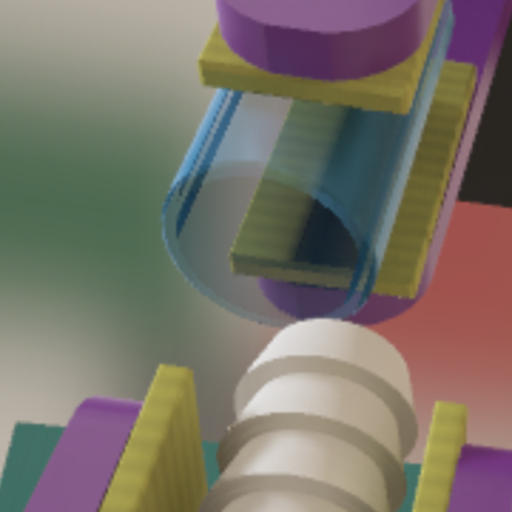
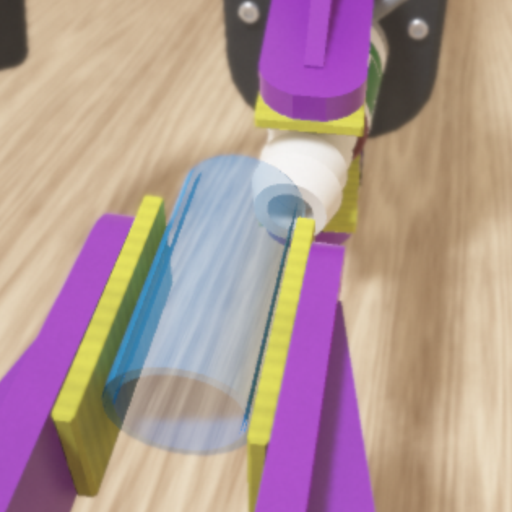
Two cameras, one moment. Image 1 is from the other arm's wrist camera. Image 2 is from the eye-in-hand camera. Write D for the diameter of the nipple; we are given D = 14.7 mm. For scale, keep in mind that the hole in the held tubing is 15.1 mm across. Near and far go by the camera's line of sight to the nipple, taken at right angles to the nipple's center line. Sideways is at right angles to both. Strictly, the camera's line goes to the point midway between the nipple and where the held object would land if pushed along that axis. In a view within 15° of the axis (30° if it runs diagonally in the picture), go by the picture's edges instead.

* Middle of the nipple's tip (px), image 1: (339, 368)
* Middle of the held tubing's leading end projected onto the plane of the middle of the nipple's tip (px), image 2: (255, 173)
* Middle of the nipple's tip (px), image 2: (290, 212)
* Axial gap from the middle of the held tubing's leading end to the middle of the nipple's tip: 7.0 mm
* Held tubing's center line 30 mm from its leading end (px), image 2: (195, 365)
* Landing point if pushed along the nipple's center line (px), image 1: (250, 311)
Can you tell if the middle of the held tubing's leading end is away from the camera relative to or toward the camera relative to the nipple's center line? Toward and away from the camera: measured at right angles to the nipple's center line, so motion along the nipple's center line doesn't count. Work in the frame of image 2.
Toward
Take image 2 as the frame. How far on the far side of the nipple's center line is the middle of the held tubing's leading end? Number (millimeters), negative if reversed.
-5.2
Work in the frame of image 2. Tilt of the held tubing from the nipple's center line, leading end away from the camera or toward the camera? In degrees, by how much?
Toward, 1°
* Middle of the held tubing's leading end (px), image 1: (269, 251)
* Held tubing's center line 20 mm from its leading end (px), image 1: (324, 109)
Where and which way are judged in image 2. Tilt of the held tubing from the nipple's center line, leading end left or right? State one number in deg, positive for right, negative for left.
-3
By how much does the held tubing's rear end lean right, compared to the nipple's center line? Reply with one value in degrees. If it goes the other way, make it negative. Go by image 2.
3
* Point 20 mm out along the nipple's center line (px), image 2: (262, 303)
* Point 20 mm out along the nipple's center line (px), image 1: (380, 207)
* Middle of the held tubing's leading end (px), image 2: (244, 202)
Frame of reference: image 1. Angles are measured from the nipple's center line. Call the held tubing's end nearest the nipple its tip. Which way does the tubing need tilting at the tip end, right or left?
Right
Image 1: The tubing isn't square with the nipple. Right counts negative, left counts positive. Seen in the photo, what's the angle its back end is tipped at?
-2°
